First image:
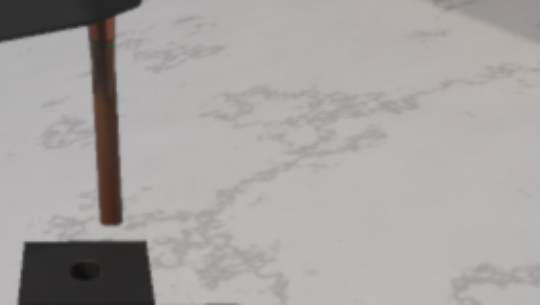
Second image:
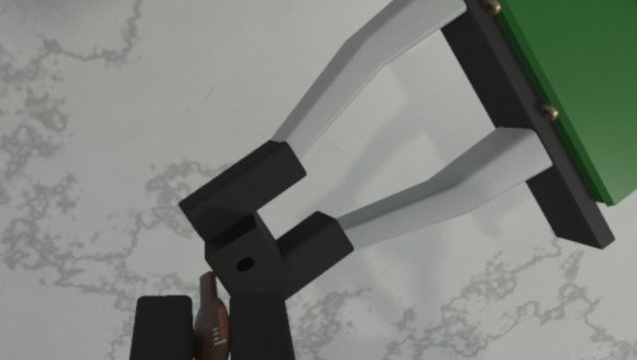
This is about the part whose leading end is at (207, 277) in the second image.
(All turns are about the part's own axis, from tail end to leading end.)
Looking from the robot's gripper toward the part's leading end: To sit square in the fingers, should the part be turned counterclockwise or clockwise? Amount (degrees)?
31 degrees clockwise
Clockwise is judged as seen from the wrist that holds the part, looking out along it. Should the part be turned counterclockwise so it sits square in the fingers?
No
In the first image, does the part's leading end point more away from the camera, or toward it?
Away
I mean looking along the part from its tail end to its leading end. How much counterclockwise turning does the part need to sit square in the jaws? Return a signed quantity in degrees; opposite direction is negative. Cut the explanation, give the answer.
-31
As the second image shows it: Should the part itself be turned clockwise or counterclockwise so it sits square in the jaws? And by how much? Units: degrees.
31 degrees clockwise
